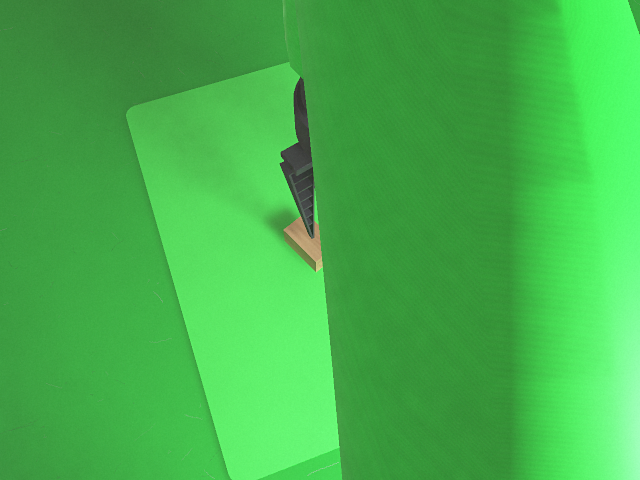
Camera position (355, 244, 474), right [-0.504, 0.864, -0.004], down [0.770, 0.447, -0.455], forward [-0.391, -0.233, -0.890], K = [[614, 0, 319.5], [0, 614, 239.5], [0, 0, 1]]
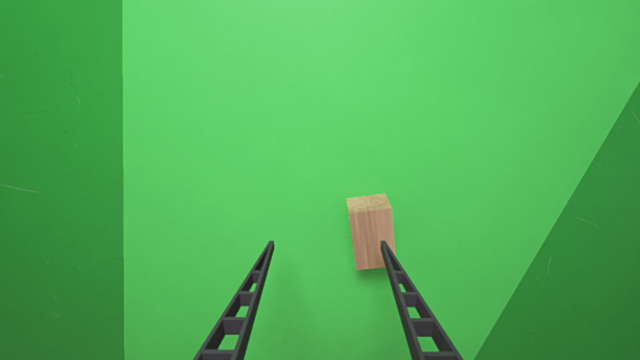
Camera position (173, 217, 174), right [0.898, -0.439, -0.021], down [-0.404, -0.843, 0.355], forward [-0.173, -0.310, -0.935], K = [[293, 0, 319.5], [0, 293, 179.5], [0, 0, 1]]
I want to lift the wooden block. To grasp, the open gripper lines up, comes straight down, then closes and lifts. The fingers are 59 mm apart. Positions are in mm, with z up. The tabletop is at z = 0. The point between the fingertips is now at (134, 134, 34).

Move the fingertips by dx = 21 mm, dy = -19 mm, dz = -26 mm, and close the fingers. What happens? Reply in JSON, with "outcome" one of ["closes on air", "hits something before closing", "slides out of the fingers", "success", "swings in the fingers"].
{"outcome": "success"}

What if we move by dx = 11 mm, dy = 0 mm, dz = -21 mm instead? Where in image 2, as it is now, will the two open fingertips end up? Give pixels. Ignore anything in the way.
(296, 218) and (391, 218)

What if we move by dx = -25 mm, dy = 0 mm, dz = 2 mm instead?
(235, 262) and (339, 262)
